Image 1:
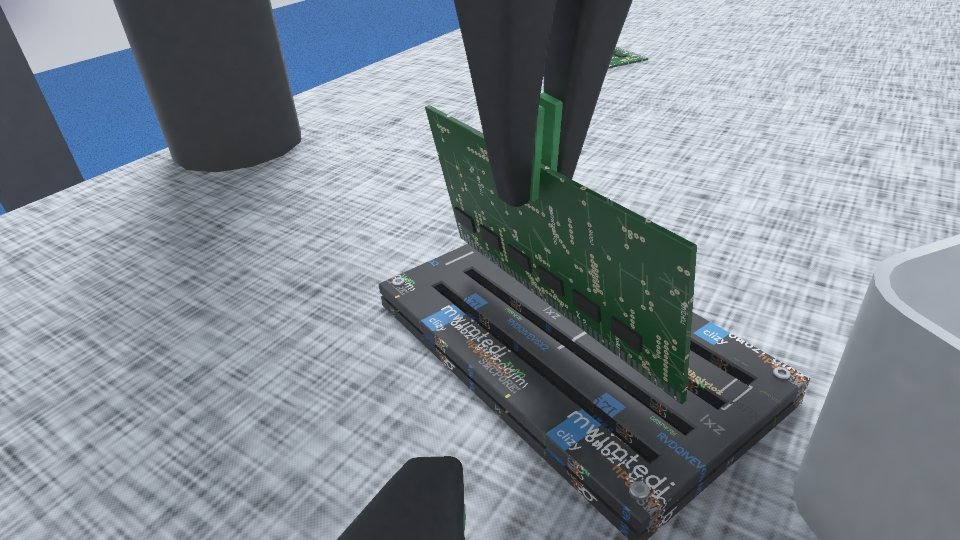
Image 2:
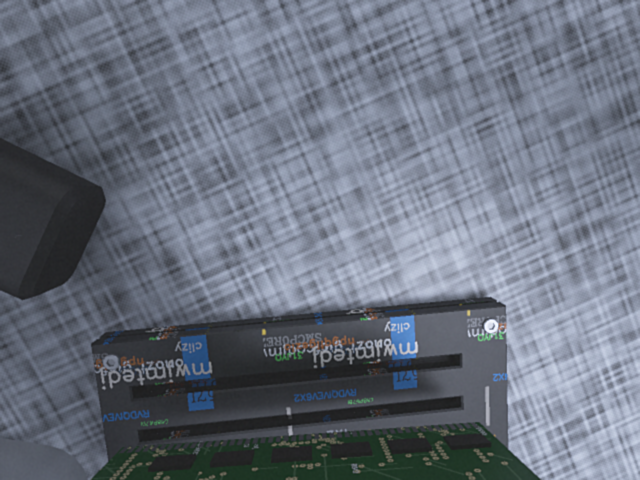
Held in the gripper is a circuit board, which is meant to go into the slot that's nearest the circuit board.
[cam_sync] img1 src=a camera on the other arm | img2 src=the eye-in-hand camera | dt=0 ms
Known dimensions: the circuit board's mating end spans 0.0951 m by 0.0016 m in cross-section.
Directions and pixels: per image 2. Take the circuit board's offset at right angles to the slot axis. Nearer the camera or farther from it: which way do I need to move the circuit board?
Farther from it.

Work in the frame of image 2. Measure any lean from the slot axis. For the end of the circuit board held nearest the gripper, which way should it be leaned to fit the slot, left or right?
right

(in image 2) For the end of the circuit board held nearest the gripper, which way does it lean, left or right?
left

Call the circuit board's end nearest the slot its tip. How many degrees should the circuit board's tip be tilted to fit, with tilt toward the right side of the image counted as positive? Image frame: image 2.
-1.9°

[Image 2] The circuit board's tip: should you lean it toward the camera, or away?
toward
